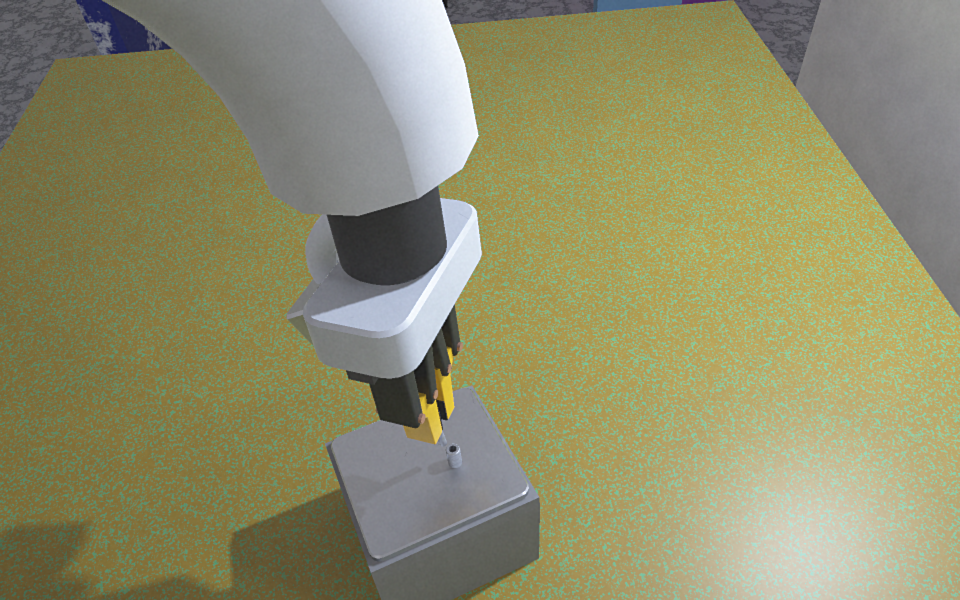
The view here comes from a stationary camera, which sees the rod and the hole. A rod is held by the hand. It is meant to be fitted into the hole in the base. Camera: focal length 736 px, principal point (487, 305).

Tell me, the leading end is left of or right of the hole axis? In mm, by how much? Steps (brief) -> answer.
Leading end at (443, 442), hole at (452, 448)
Gap along the axis ≈ 3.6 mm
Pushed straight in, it lands at (444, 447)
Its miss has a component of 8.0 px left
Scale that way ≈ 1.85 px/mm
Offset = 8.0 / 1.85 = 4.3 mm
Final answer: left, 4.3 mm
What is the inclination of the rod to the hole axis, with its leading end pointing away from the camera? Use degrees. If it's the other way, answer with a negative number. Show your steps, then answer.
If it were straight, the rod would be seen about 39° from end-on
It's seen about 26° from end-on
Its back end leans 39 - 26 = 13° closer to the camera, so its leading end points farther from the camera
Final answer: 13
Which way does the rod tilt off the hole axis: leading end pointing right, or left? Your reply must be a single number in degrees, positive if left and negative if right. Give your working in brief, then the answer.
Leading end at (443, 442)
10 mm back along its center line: (440, 435)
If it were straight, that would be at (440, 431)
The difference has a component of 1.4 px left
At about 1.89 px/mm, that's 1.4 / 1.89 = 0.7 mm
Its back end leans asin(0.7 / 10) = 4° that way, so its leading end points right
Final answer: -4
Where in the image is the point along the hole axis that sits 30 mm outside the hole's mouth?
(445, 413)
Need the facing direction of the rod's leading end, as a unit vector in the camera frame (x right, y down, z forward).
[0.11, 0.56, 0.82]
